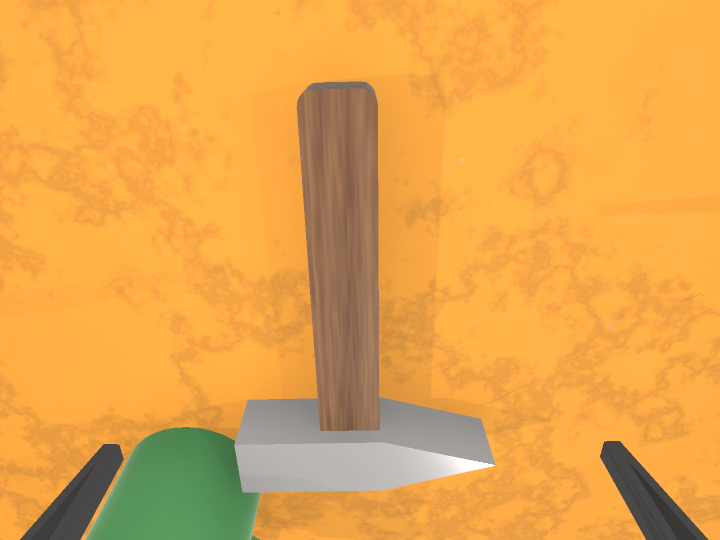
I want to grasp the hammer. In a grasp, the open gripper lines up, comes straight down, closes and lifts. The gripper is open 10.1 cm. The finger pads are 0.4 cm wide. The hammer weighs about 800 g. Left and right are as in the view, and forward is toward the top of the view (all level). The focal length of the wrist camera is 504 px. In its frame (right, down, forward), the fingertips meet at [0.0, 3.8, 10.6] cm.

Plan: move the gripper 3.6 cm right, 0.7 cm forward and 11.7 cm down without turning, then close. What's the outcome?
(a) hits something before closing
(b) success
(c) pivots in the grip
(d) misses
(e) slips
a

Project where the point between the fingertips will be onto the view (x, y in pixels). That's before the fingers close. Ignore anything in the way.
[447, 222]

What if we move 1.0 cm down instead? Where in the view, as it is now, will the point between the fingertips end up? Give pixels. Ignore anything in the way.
[361, 417]

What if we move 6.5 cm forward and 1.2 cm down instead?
[361, 123]

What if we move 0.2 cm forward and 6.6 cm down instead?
[360, 293]
